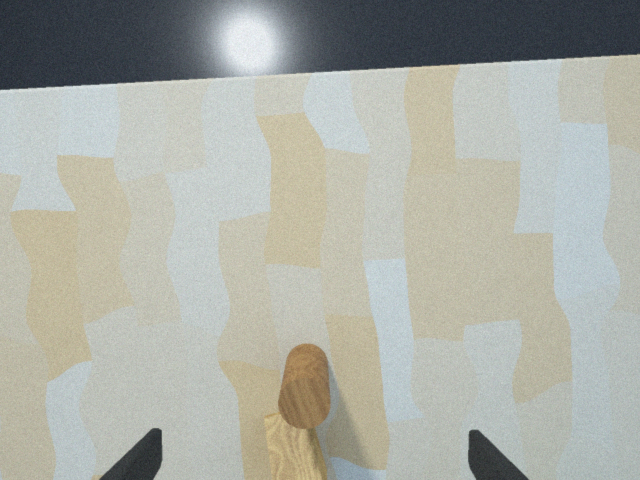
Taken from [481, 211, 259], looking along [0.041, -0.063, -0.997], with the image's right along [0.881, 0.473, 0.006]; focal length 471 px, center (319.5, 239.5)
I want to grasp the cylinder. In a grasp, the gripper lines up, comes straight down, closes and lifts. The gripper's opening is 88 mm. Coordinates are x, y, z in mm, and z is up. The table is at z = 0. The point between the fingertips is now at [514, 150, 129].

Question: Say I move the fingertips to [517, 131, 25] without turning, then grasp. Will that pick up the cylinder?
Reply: Yes

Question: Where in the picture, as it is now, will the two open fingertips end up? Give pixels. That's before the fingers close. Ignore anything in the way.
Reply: [217, 377] and [390, 378]

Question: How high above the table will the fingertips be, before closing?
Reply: 25 mm

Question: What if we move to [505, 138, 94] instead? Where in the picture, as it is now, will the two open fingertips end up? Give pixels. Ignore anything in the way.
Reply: [156, 413] and [400, 414]

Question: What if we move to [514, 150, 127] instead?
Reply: [163, 442] and [466, 444]

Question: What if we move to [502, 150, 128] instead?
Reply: [126, 425] and [432, 427]

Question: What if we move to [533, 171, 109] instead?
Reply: [264, 388] and [533, 389]

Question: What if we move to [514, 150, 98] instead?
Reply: [190, 400] and [440, 402]

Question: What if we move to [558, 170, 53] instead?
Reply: [324, 367] and [521, 368]

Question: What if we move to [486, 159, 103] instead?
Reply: [124, 347] and [384, 348]
